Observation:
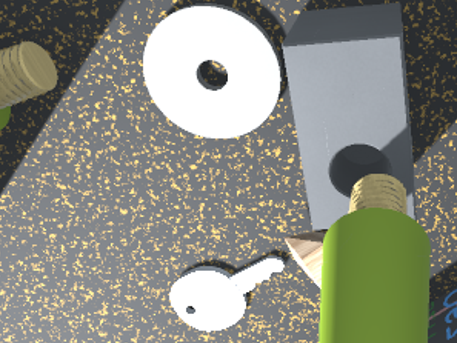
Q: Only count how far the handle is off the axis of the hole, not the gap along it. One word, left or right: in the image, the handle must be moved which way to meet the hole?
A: left

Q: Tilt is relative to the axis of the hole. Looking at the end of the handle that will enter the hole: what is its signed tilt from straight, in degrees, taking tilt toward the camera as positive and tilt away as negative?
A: 10°

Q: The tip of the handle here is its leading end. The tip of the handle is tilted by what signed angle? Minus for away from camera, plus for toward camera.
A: +10°

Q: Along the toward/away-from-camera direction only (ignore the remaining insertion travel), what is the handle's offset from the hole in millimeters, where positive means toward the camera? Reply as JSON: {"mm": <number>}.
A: {"mm": -5.1}

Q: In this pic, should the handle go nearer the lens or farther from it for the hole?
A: Nearer

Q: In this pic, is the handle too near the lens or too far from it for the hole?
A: Too far
